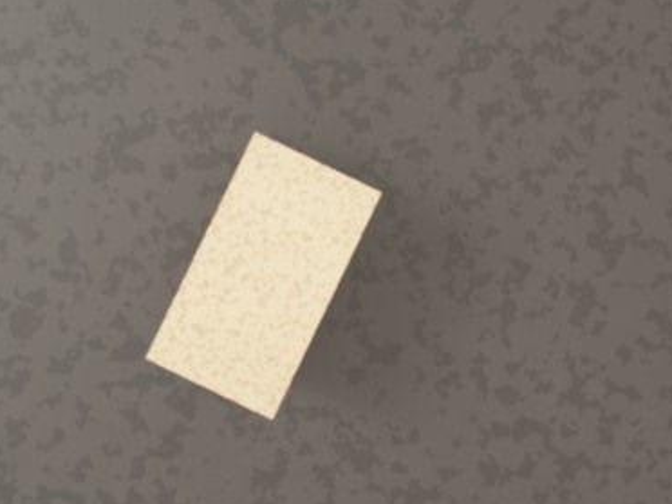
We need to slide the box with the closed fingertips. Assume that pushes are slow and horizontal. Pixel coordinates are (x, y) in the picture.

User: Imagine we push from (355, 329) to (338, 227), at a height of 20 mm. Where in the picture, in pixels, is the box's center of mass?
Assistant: (267, 268)

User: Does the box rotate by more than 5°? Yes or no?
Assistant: Yes
